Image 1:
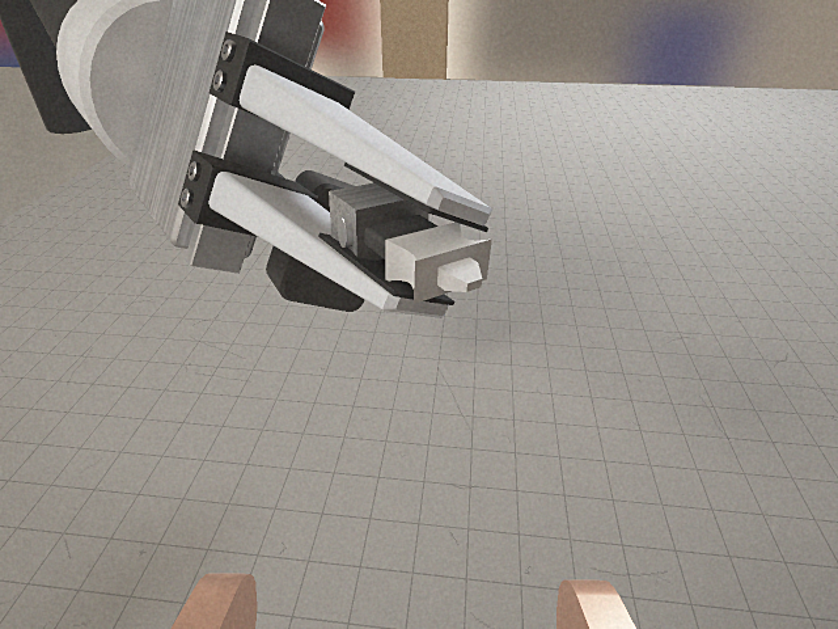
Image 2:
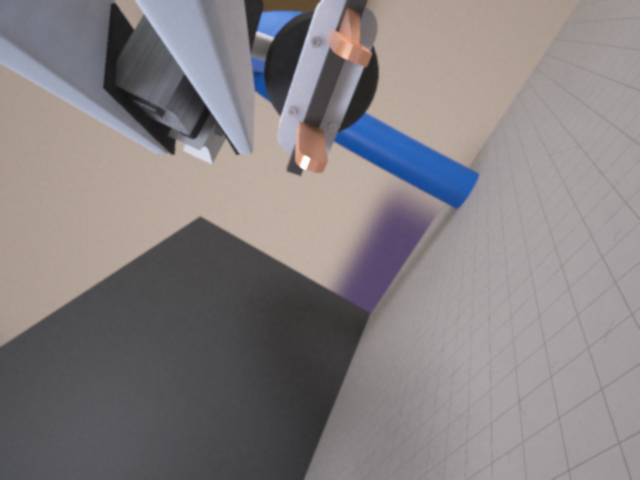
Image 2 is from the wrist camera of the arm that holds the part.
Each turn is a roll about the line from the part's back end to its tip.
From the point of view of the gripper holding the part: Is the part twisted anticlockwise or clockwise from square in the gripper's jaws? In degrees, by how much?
clockwise, 26°

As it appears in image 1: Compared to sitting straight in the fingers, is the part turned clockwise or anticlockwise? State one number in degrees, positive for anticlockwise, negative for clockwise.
26

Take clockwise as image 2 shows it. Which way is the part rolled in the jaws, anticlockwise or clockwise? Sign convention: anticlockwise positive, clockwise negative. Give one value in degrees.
-26
